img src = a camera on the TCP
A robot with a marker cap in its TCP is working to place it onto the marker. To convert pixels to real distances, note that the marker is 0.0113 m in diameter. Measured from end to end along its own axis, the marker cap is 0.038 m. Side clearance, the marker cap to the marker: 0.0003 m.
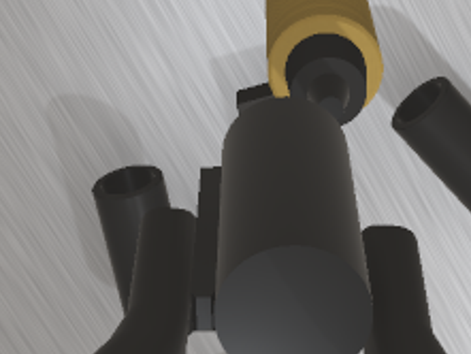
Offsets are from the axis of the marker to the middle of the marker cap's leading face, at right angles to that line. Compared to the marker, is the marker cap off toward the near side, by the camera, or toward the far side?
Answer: Toward the far side, 2.9 mm.
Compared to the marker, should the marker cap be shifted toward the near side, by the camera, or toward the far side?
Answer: Toward the near side, 2.9 mm.
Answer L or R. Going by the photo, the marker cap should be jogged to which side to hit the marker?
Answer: R
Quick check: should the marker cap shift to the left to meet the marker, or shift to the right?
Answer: It should shift to the right.
